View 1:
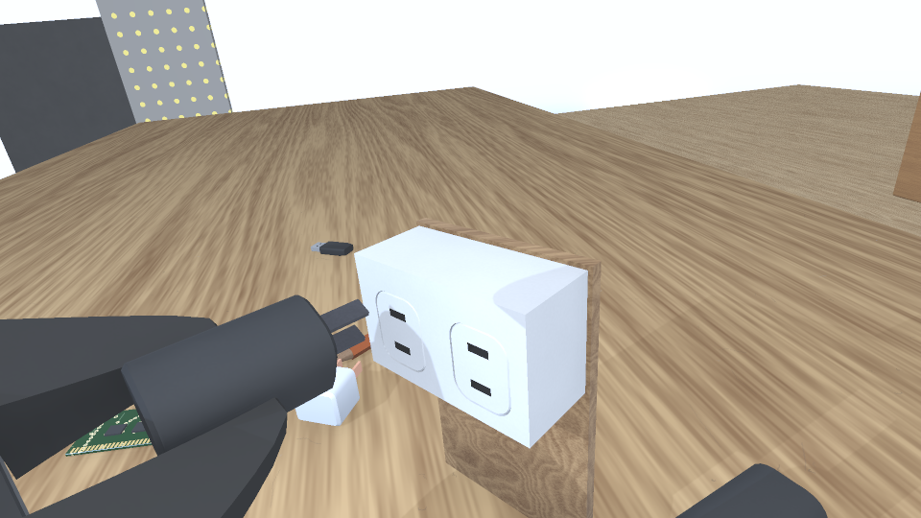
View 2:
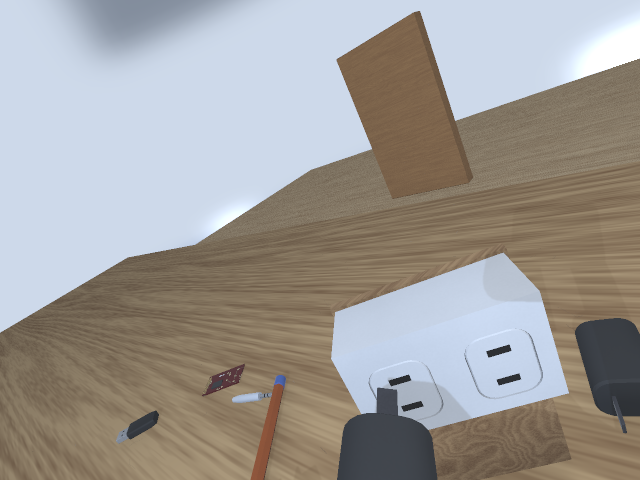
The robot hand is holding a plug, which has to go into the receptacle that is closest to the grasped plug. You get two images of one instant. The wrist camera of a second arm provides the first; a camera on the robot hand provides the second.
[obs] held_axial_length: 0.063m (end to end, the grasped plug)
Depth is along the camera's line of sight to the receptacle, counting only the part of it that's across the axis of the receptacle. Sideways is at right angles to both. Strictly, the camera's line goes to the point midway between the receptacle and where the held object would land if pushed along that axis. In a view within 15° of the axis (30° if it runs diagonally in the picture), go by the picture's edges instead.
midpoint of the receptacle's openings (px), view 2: [406, 393]
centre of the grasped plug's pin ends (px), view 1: [362, 319]
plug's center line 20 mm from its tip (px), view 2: [385, 460]
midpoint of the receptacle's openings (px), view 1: [400, 331]

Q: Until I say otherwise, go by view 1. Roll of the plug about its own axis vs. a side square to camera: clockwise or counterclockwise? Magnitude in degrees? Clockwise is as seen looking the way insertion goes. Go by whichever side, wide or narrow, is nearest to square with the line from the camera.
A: counterclockwise, 32°
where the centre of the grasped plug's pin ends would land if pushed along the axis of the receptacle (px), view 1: [385, 307]
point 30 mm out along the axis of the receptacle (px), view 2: [420, 472]
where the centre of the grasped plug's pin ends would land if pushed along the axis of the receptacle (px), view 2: [383, 382]
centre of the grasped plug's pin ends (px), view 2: [385, 403]
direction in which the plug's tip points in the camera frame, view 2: [0.15, -0.41, 0.90]

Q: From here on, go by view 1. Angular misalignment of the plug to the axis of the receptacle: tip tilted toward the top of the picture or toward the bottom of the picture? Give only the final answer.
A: down

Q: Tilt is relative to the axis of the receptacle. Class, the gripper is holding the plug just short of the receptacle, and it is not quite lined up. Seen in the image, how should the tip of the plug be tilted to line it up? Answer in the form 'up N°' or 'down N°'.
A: up 3°
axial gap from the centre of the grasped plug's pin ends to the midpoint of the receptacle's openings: 10 mm

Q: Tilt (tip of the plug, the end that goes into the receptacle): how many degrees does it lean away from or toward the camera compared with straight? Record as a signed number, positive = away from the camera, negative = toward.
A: -4°
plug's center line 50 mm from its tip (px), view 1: [198, 396]
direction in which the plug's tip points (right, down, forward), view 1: [0.74, -0.33, 0.59]

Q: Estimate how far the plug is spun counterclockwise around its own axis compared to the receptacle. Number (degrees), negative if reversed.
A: -26

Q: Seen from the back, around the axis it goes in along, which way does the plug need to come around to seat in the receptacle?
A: Counterclockwise

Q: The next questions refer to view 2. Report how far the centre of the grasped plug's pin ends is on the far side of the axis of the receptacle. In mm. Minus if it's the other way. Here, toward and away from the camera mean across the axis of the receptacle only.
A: -6

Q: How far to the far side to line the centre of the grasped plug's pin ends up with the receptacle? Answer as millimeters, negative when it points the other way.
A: 6
